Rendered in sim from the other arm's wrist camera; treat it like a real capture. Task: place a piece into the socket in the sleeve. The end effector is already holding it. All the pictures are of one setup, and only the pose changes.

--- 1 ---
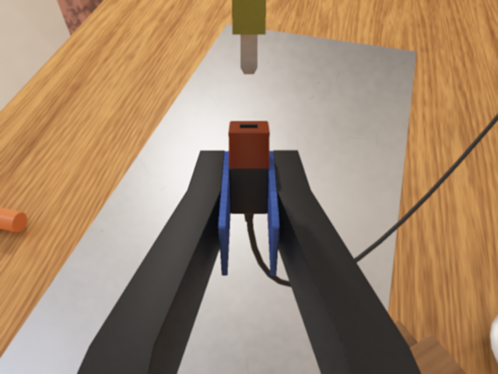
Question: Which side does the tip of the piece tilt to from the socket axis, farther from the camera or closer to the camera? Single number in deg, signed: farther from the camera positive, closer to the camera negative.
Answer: 0
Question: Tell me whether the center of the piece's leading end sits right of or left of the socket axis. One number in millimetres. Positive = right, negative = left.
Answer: 0
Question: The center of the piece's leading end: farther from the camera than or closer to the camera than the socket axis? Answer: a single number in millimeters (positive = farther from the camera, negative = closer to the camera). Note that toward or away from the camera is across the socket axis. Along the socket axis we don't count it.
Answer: 0
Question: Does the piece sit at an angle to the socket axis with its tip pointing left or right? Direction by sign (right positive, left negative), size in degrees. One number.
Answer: 0
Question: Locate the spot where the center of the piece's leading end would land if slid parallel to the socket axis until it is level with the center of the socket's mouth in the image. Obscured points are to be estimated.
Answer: [249, 126]
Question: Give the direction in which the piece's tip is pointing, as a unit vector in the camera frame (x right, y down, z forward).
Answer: [0.00, 0.88, 0.47]
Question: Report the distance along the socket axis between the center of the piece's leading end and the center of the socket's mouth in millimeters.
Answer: 17 mm

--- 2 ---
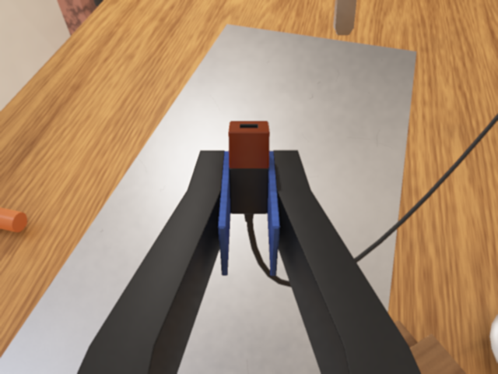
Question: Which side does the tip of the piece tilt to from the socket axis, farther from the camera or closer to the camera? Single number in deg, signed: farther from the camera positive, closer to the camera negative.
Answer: 5
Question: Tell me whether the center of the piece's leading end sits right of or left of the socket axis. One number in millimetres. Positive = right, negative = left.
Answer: 27
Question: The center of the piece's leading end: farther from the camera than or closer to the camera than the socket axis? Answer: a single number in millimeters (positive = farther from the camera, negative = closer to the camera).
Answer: -6
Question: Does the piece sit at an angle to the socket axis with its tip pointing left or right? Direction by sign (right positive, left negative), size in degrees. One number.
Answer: 1
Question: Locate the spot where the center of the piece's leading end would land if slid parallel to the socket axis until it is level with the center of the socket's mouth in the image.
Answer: [332, 135]
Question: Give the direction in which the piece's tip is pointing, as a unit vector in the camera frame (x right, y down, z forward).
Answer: [0.03, 0.84, 0.54]
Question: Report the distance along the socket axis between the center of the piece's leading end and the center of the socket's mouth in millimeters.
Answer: 30 mm

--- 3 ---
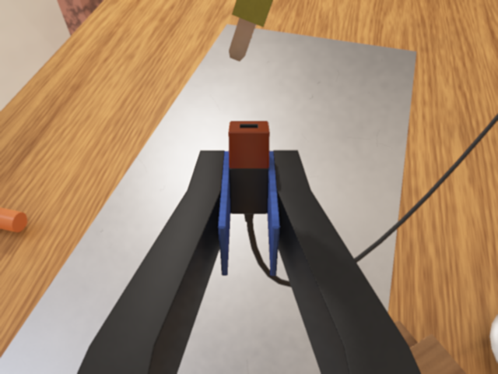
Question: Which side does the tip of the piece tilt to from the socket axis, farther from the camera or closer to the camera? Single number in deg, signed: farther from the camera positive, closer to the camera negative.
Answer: 1
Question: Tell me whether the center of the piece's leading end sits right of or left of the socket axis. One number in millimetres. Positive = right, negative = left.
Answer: -4
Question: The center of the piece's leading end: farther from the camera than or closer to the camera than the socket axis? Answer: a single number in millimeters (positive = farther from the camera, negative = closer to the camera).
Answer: -1
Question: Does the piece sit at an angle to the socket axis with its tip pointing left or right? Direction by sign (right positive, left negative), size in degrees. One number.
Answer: -20
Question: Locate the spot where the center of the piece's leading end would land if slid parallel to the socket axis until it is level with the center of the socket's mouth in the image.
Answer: [236, 126]
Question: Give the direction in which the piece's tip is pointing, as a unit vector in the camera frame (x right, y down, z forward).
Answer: [-0.34, 0.83, 0.45]
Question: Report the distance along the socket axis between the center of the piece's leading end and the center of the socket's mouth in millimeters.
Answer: 22 mm

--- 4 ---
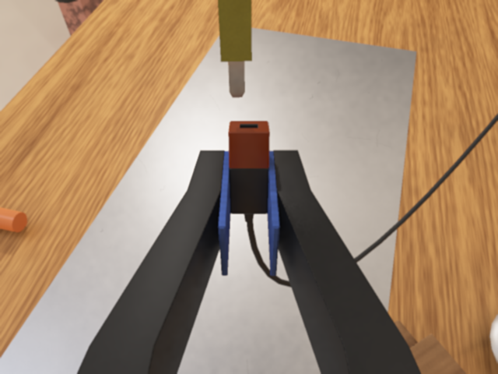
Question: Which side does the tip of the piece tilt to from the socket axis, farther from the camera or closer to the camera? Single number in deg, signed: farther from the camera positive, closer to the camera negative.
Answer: 0
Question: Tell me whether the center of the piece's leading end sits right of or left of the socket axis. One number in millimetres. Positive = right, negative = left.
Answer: -4
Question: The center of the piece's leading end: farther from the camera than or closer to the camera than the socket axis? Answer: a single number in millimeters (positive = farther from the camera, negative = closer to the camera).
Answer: 4
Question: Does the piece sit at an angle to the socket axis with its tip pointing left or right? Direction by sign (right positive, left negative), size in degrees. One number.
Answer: 1
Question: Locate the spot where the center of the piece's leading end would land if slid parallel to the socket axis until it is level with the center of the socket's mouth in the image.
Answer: [237, 122]
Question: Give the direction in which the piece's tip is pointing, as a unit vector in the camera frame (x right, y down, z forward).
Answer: [0.01, 0.88, 0.47]
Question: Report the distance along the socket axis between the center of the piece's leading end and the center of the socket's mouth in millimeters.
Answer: 9 mm

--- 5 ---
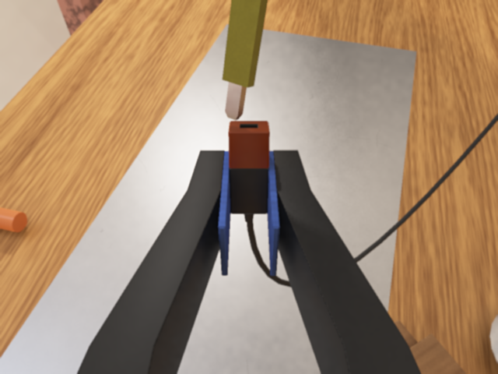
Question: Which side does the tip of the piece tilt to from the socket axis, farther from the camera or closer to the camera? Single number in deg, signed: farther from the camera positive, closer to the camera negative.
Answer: -1
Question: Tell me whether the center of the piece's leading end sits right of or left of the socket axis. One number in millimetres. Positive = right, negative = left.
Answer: -5
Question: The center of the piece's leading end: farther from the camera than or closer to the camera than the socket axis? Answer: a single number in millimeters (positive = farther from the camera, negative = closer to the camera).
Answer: 0
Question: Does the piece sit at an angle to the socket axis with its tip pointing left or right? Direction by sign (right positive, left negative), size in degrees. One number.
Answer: -9
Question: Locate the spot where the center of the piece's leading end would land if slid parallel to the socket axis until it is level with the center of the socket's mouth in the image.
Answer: [233, 125]
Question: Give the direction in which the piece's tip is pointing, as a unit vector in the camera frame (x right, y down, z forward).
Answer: [-0.15, 0.88, 0.45]
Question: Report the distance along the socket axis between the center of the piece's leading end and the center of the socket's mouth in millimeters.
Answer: 2 mm

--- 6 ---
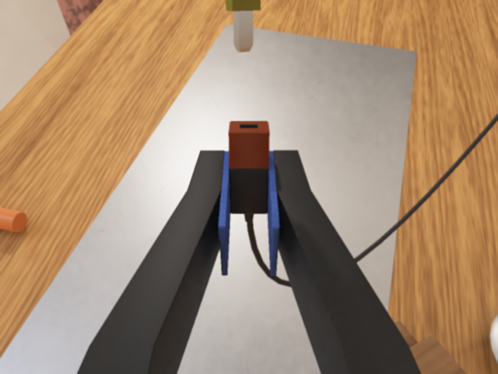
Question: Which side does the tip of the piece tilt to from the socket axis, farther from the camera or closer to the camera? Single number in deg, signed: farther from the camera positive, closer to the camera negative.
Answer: -2
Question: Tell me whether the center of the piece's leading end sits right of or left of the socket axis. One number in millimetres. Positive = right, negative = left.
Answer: -2
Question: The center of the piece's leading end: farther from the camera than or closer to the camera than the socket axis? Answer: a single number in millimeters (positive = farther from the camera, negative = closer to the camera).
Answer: 3
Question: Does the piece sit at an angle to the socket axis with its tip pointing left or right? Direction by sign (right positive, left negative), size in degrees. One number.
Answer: 0
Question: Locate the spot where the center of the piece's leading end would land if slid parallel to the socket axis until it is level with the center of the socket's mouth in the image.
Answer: [243, 123]
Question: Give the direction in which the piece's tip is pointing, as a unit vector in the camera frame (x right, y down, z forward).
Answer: [0.00, 0.90, 0.44]
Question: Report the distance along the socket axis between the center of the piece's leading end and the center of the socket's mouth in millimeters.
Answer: 23 mm

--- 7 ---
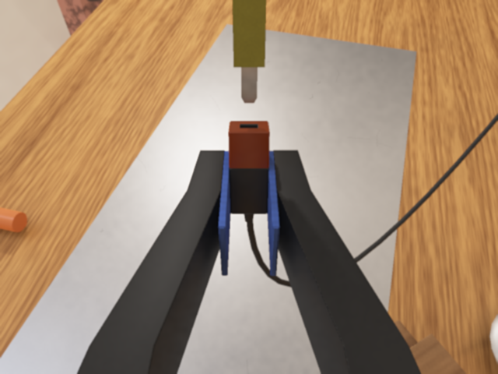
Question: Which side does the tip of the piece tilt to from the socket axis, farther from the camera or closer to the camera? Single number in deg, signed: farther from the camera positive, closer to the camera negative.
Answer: 0
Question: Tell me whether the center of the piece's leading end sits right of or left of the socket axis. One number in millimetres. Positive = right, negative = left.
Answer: 0
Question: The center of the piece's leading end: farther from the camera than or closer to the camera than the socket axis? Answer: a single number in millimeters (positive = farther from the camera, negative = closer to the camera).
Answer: 2
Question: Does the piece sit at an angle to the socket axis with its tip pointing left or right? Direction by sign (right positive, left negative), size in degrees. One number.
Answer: 0
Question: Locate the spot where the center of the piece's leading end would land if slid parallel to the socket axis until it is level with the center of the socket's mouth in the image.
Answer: [249, 123]
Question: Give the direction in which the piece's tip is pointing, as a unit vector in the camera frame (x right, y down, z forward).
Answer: [0.00, 0.88, 0.47]
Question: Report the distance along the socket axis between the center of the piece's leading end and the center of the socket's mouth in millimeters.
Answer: 7 mm

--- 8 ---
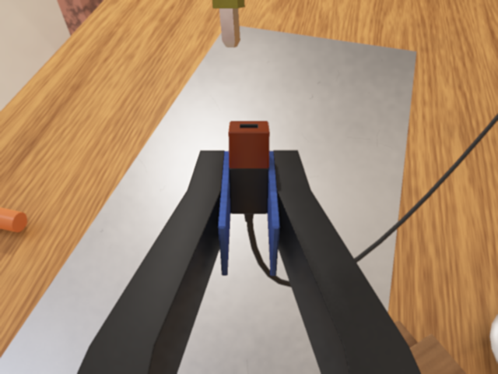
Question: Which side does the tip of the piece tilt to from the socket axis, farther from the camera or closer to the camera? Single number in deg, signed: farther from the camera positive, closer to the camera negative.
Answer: 0
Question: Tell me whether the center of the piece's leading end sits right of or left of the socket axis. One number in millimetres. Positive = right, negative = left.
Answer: -5
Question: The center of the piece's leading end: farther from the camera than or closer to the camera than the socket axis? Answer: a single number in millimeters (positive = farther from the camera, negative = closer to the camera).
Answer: 10
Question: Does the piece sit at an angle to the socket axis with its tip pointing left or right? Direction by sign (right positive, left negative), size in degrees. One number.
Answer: 3
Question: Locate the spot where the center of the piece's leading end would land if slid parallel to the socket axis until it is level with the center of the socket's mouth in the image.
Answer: [232, 116]
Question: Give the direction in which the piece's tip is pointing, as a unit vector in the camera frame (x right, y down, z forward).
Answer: [0.06, 0.88, 0.47]
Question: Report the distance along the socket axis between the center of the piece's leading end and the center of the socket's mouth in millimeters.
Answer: 23 mm
